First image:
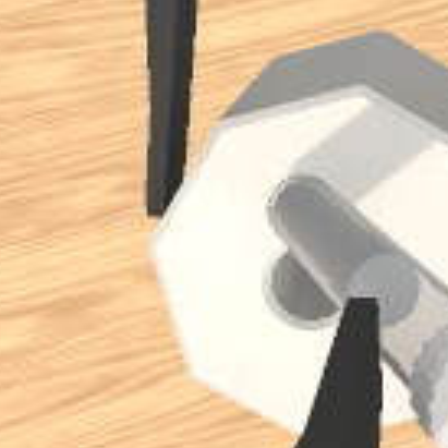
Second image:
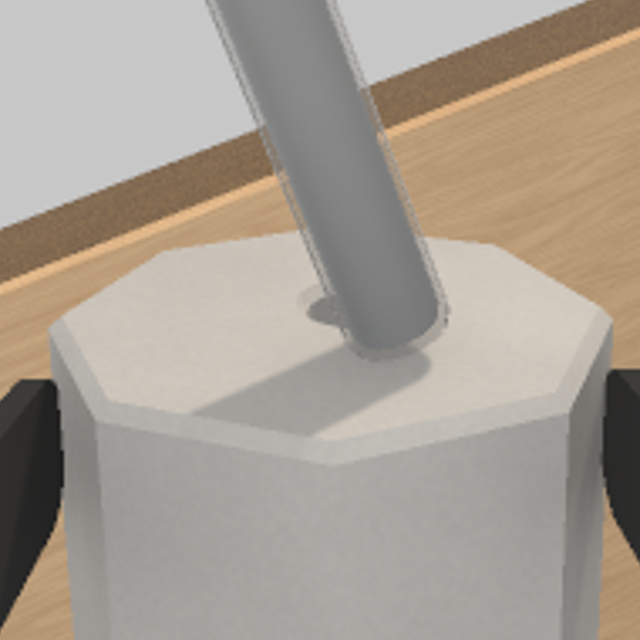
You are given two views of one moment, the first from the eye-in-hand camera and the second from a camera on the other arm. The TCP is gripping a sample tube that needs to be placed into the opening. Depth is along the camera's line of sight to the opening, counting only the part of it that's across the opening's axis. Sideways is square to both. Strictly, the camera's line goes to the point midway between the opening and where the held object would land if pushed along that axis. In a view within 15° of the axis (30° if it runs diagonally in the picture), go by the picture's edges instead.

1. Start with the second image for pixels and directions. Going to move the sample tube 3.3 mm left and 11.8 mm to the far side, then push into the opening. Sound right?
Not yet. Swing the sample tube's rear end 19 degrees right and 6 degrees to the far side, pivoting on its tip. Then make that move, and push it straight in.
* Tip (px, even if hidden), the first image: (300, 207)
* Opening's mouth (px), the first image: (310, 284)
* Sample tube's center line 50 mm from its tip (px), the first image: (409, 315)
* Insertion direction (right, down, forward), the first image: [-0.02, -0.18, 0.98]
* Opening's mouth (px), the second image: (366, 301)
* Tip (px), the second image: (400, 332)
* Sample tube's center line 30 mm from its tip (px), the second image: (281, 28)
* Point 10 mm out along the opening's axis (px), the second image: (365, 205)
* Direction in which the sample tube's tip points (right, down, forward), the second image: [0.35, 0.88, 0.33]
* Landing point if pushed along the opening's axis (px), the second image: (400, 349)
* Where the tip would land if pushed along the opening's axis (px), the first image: (301, 204)
